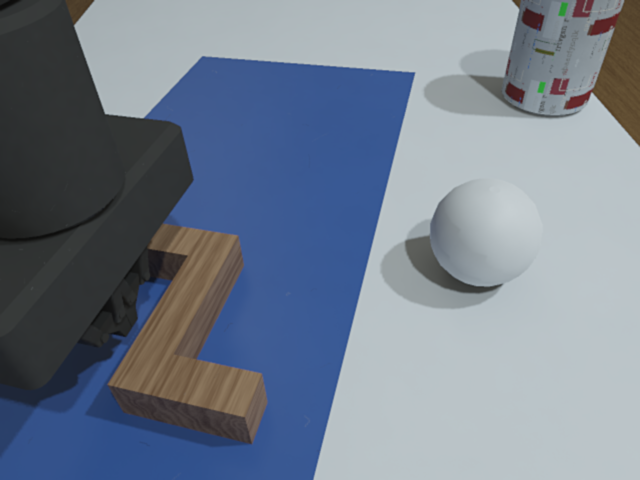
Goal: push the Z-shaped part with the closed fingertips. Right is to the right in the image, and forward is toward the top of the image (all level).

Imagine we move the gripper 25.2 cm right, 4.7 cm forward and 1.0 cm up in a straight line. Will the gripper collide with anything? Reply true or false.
true
